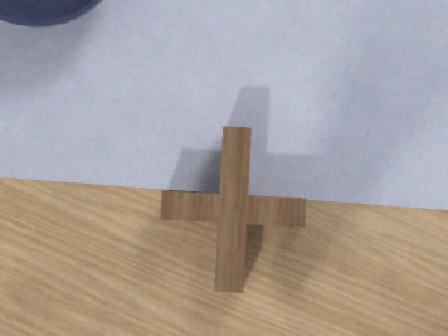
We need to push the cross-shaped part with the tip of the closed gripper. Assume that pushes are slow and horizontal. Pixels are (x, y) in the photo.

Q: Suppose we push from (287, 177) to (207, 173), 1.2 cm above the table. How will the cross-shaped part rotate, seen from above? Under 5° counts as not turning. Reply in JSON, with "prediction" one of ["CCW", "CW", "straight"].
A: {"prediction": "CCW"}
